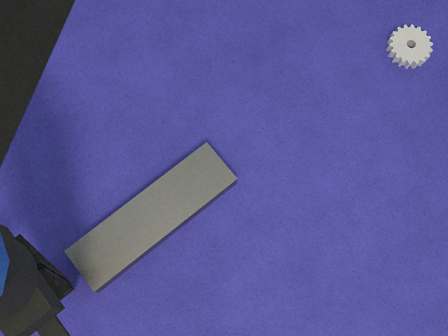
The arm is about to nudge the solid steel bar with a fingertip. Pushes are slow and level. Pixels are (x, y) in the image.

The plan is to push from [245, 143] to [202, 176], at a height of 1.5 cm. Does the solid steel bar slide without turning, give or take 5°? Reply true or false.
true
